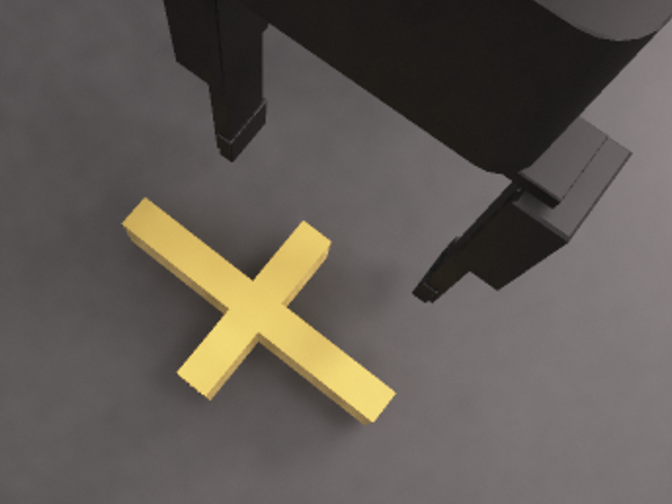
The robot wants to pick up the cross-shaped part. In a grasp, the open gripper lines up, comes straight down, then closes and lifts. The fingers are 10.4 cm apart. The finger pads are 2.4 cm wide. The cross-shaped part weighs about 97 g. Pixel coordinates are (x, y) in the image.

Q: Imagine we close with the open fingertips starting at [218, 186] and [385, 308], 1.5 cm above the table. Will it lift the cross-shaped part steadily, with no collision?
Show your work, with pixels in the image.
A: Way in: clear.
The fingers overlap it by 1.1 cm from their tips.
Width at the pads: 1.7 cm
Once gripped, the pads press on it head-on.
Weight: about 97 g
Center of mass: [255, 312], 4.0 cm horizontally from the middle of where it's gripped
The pads can hold that.
Answer: Yes.
